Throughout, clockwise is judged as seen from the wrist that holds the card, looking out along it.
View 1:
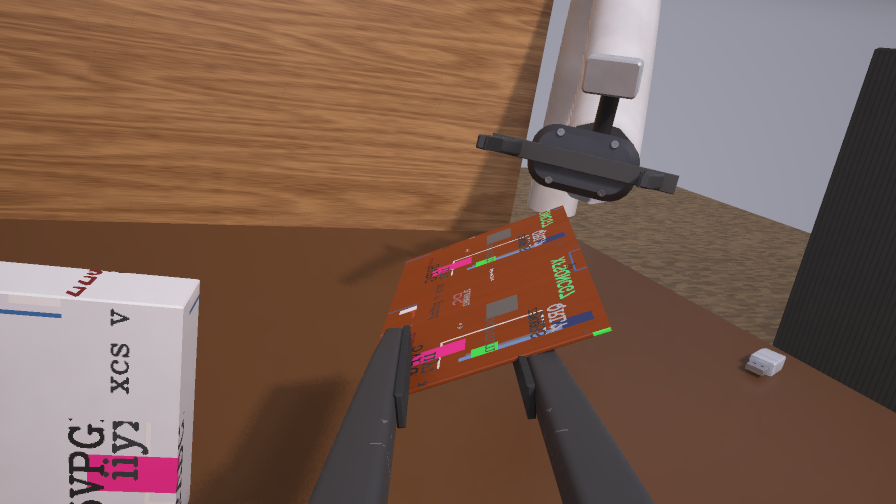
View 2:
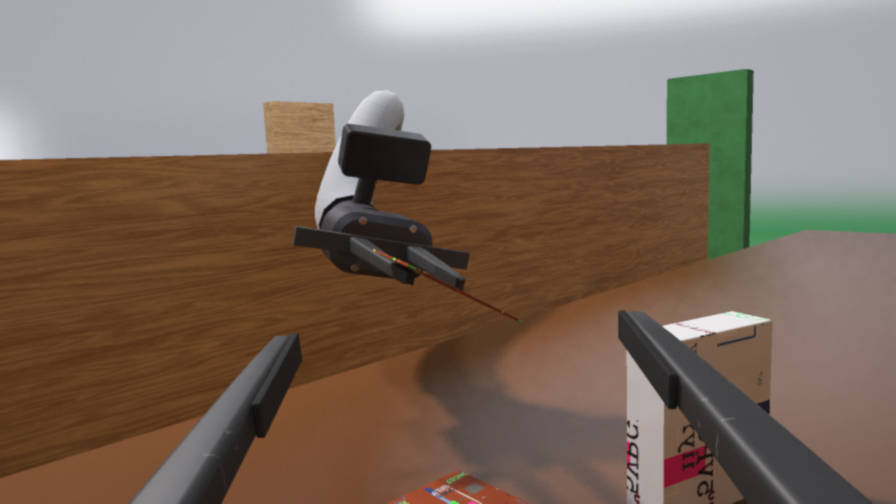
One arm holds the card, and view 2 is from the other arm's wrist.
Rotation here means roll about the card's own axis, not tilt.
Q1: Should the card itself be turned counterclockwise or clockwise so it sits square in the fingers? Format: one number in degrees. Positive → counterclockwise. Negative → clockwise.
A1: -18
